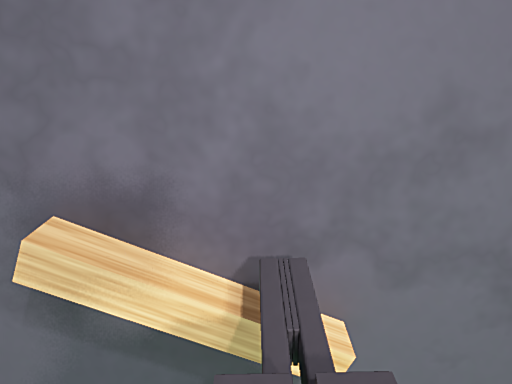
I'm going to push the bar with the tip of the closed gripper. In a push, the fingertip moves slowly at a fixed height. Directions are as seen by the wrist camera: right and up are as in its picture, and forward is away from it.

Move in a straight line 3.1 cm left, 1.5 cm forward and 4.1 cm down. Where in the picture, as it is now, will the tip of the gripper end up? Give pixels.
(208, 357)

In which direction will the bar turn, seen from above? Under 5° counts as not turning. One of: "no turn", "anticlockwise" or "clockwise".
clockwise
